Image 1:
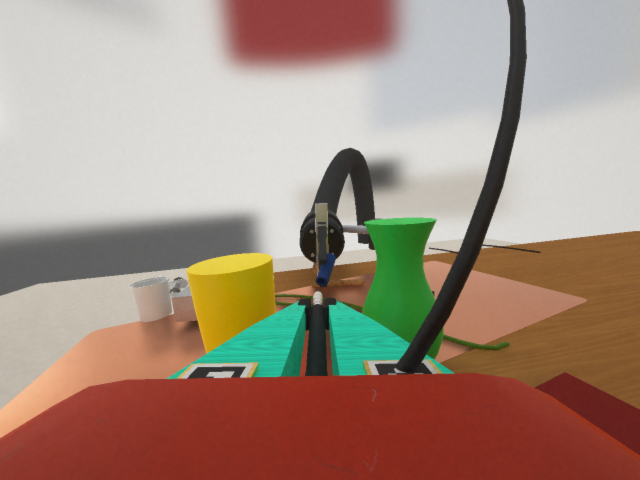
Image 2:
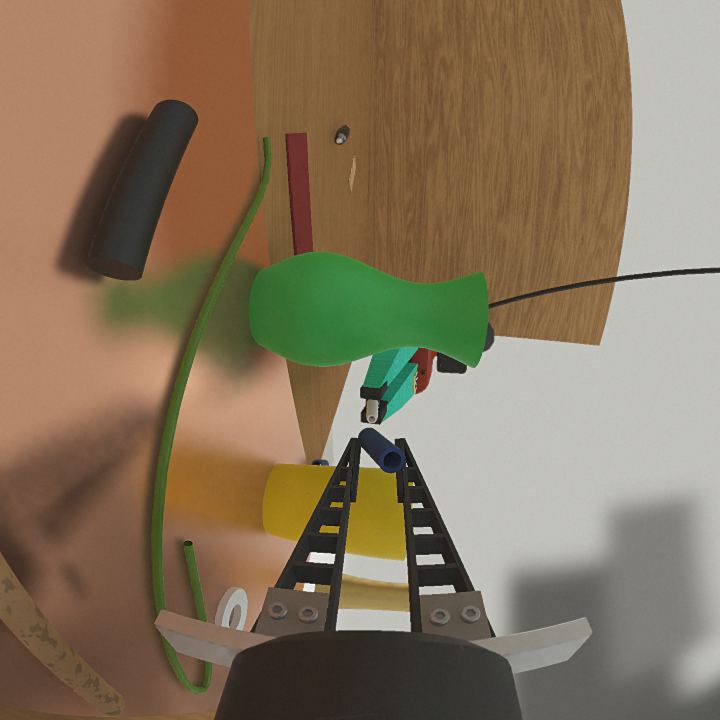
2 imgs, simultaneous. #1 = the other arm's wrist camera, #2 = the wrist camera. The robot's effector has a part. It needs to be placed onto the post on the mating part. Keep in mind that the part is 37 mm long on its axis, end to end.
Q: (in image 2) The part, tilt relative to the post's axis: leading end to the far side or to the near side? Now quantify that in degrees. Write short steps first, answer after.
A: Leading end at [368, 438]
30 mm back along its center line: [386, 455]
If it were straight, that would be at [366, 472]
The difference has a component of 15.0 px to the near side
At about 1.87 px/mm, that's 15.0 / 1.87 = 8.0 mm
Its back end leans asin(8.0 / 30) = 15° that way, so its leading end points to the far side
Answer: 15° to the far side

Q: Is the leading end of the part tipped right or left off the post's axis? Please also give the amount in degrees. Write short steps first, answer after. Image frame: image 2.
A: Leading end at [368, 438]
30 mm back along its center line: [386, 455]
If it were straight, that would be at [366, 472]
The difference has a component of 19.7 px right
At about 2.31 px/mm, that's 19.7 / 2.31 = 8.5 mm
Its back end leans asin(8.5 / 30) = 16° that way, so its leading end points left
Answer: 16° left

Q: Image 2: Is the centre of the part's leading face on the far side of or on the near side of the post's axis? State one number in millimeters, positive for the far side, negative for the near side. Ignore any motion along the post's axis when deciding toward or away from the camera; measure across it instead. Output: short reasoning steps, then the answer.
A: Image 2: leading end at [368, 438], post at [371, 418]
Image 1: leading end at [321, 281], post at [318, 294]
Let g be the gap along the axis, d the offset away from image 2's camera, and s the offset to the right in image 2
s ≈ -1.4 mm
In image 2 it looks 9.9 mm out along the axis: 0.46 g + 0.89 d + 0.01 s = 9.9
In image 1 it looks 3.0 mm across the axis (right is positive): -1.0 d - 0.09 s = 3.0
Solving: g = 27.1 mm, d = -2.9 mm
Answer: -2.9

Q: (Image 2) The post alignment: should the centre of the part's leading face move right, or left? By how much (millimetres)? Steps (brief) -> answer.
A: Leading end at [368, 438], post at [371, 418]
Gap along the axis ≈ 27.0 mm
Pushed straight on, it lands at [369, 414]
Its miss has a component of 2.4 px left
Scale that way ≈ 1.71 px/mm
Offset = 2.4 / 1.71 = 1.4 mm
Answer: 1.4 mm right
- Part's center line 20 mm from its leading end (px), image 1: [326, 268]
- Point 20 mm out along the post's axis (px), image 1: [318, 283]
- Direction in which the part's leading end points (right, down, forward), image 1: [-0.25, 0.50, -0.83]
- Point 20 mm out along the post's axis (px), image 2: [371, 436]
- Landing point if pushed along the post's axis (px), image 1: [321, 296]
